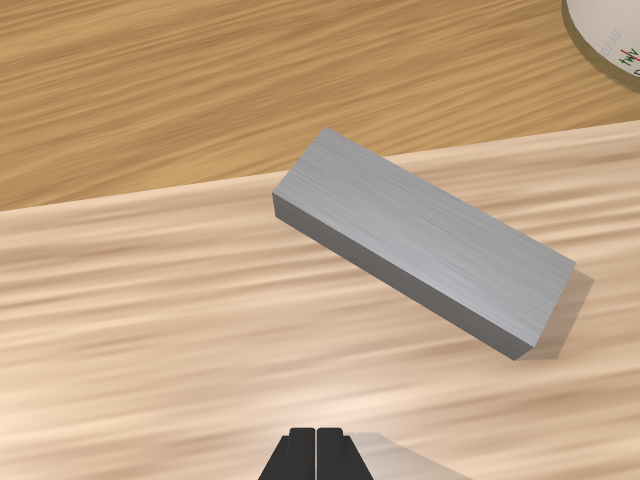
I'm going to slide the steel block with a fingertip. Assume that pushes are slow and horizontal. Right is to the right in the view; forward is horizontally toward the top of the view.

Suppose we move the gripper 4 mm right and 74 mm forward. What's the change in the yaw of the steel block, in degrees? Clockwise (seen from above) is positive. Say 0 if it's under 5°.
27

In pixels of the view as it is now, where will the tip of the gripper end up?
(331, 190)

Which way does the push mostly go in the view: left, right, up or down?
up

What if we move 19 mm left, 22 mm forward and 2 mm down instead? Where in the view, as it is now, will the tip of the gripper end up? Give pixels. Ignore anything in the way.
(243, 370)

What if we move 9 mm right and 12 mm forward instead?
(351, 410)
